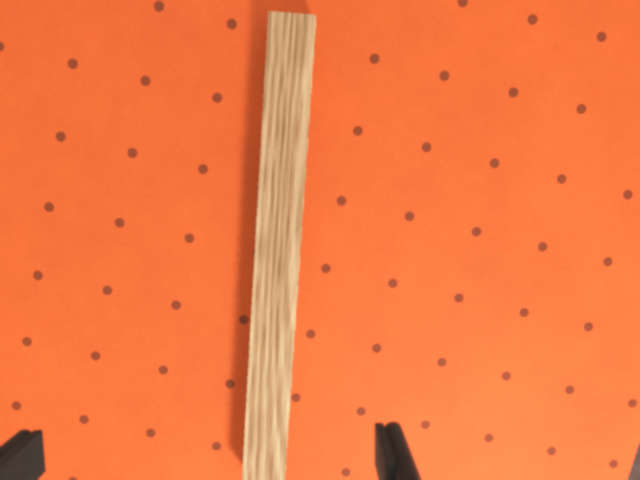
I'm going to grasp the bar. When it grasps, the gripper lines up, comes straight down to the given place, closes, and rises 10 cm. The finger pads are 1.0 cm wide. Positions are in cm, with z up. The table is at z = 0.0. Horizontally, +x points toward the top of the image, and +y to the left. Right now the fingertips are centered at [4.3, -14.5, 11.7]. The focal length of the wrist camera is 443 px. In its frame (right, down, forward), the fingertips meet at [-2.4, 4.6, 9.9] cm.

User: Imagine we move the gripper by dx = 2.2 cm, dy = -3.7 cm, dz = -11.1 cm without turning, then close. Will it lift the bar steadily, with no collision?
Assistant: No.

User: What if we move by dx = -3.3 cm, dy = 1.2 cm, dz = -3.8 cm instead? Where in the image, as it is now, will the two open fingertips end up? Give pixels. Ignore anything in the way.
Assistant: [84, 478] and [317, 473]
